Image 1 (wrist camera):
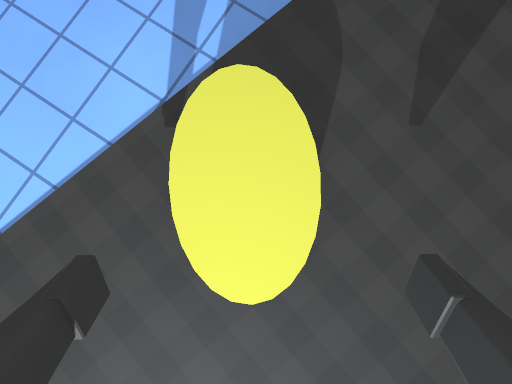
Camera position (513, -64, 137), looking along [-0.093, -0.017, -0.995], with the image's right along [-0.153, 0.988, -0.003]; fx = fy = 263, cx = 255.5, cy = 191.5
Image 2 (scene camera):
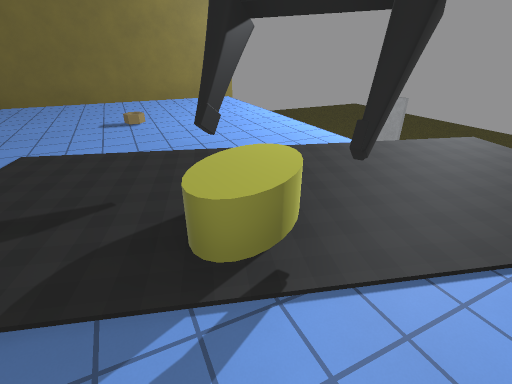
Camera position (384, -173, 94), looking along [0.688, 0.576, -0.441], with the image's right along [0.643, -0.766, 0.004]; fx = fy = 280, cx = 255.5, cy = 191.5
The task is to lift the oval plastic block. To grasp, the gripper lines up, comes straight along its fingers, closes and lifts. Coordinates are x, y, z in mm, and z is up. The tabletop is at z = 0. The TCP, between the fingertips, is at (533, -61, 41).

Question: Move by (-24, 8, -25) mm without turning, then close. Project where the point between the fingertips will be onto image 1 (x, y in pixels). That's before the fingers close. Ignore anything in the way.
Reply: (281, 211)

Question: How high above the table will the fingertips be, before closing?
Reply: 16 mm

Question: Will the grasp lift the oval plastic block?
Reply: Yes
